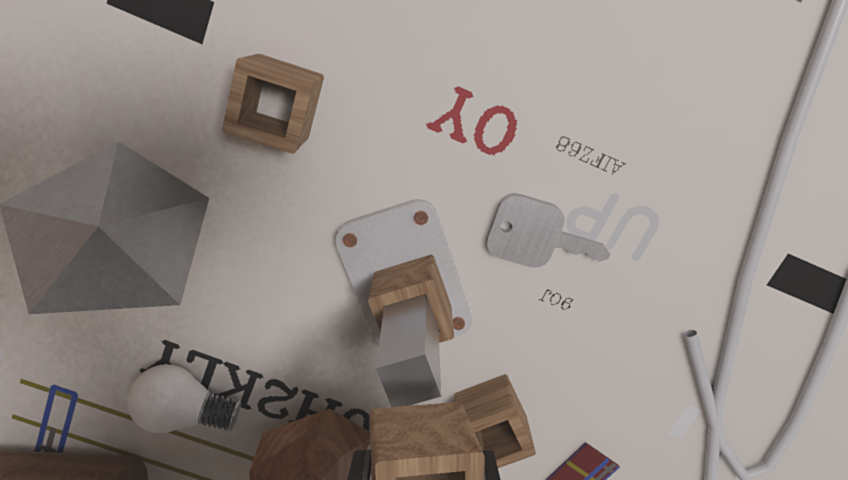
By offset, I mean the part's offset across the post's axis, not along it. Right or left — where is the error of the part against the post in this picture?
Right

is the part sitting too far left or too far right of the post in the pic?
too far right

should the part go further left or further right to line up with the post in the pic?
further left

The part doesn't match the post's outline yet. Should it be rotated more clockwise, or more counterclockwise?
It should be rotated more counterclockwise.

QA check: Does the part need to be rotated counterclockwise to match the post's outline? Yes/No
Yes

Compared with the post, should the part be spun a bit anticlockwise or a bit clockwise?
anticlockwise

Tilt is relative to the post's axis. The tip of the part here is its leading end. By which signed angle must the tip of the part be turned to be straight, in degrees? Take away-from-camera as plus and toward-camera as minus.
-8°

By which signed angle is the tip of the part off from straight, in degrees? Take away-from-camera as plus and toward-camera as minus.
+8°

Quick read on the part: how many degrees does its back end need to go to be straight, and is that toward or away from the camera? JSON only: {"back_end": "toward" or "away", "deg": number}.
{"back_end": "away", "deg": 8}

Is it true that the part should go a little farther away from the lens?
No

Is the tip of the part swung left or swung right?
It's swung left.
